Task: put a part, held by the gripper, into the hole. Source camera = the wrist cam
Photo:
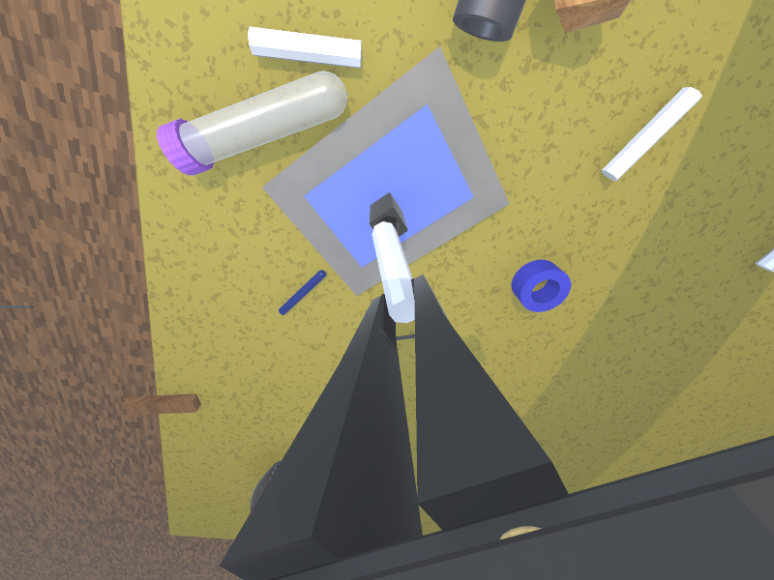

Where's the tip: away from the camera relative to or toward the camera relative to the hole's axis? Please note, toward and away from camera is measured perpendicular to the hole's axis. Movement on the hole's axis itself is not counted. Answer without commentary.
toward
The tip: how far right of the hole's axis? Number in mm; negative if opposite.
-3
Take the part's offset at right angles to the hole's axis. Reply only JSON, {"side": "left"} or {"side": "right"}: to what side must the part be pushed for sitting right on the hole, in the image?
{"side": "right"}
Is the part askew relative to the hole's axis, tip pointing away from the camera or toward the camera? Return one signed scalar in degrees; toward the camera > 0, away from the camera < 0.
10
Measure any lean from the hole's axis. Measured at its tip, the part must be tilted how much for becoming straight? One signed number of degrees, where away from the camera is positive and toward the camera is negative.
+10°
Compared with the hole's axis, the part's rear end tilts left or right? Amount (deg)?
right, 5°
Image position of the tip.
(384, 232)
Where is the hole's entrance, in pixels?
(388, 227)
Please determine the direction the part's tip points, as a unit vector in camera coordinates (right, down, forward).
[-0.15, -0.63, 0.76]
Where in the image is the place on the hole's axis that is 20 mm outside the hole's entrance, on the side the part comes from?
(390, 239)
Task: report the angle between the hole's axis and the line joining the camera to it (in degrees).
19°
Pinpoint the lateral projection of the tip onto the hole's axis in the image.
(390, 240)
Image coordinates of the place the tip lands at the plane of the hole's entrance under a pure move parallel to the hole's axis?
(382, 219)
